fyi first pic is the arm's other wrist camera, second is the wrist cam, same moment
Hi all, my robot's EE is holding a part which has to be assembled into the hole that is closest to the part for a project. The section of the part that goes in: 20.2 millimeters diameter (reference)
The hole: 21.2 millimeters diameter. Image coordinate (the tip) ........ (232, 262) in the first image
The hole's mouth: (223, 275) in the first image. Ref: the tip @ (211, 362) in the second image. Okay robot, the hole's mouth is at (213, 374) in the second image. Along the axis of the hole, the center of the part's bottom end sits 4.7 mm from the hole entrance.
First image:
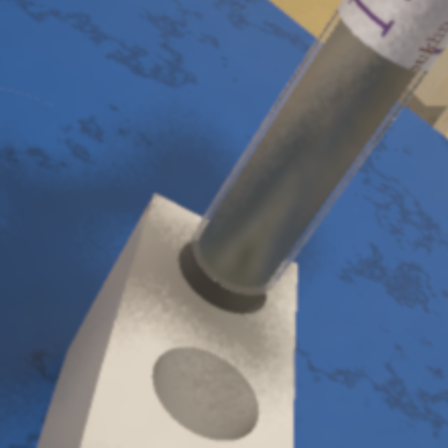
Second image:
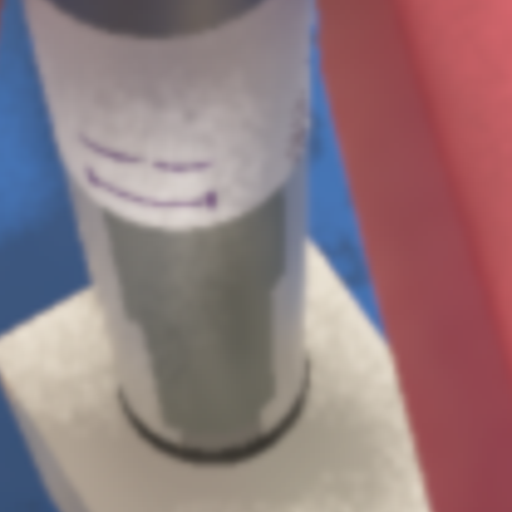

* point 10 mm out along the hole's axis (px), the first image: (244, 245)
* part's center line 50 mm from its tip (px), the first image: (353, 82)
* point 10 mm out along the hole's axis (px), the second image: (209, 343)
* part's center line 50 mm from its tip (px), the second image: (188, 168)
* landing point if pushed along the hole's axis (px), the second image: (212, 376)
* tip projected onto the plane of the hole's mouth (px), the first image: (222, 276)
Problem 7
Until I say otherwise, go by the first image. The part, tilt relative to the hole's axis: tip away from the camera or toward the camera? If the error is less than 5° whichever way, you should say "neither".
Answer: neither
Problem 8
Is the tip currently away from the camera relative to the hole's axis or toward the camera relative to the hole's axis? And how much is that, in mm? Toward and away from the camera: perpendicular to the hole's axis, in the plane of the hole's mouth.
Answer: 0 mm
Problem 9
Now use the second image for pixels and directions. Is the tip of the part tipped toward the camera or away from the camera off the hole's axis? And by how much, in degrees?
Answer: 0°
